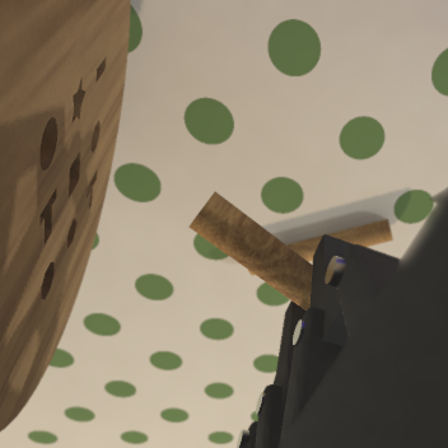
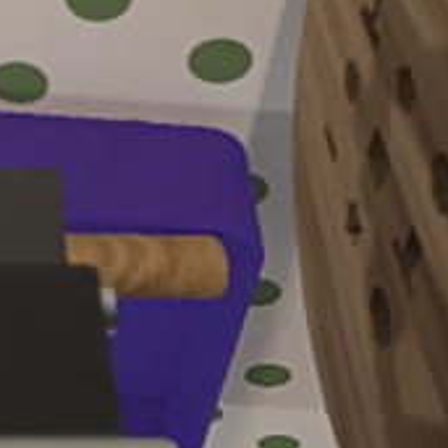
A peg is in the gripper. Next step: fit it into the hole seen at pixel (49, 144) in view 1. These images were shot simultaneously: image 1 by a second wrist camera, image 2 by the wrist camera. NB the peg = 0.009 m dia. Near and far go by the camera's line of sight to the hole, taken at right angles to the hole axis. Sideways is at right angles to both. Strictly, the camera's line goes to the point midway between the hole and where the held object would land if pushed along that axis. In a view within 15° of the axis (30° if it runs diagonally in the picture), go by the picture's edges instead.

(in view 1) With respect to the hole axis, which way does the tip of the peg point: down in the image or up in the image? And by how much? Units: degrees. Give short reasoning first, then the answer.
Tip at (201, 209)
20 mm back along its center line: (281, 267)
If it were straight, that would be at (296, 235)
The difference has a component of 34.4 px down in the image
At about 4.67 px/mm, that's 34.4 / 4.67 = 7.4 mm
Its rear end leans asin(7.4 / 20) = 22° that way, so its tip points up in the image
So: 22 degrees up
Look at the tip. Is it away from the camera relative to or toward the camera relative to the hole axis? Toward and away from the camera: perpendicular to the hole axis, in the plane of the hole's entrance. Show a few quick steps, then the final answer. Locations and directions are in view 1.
View 1: tip at (201, 209), hole at (49, 144)
View 2: tip at (212, 266), hole at (380, 317)
Let g be the gap along the axis, d the offset away from view 1's camera, and s the offset downward in view 1
s ≈ 3.6 mm
In view 1 it looks 27.3 mm out along the axis: 0.97 g + 0.24 d = 27.3
In view 2 it looks -5.2 mm across the axis (down is positive): -1.0 d + 0.07 s = -5.2
Solving: g = 26.8 mm, d = 5.5 mm
So: Away
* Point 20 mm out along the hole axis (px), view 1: (170, 180)
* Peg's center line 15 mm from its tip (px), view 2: (127, 266)
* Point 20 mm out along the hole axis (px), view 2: (251, 306)
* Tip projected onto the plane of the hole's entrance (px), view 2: (385, 281)
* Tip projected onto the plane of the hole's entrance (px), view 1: (53, 167)
